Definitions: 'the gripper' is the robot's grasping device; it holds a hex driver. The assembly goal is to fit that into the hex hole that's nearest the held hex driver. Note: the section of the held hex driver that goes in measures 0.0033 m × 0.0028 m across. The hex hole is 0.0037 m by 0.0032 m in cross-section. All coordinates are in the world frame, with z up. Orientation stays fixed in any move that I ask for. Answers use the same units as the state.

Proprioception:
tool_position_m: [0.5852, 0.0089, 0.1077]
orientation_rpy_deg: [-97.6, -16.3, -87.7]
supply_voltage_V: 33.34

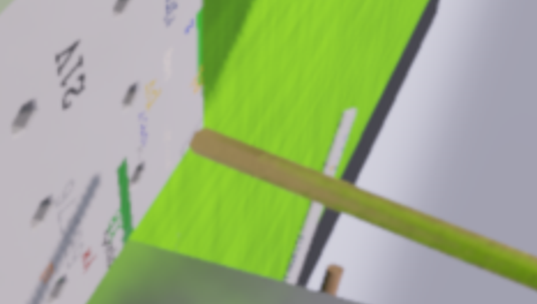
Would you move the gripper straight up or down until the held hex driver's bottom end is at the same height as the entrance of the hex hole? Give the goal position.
[0.5852, 0.0089, 0.0975]
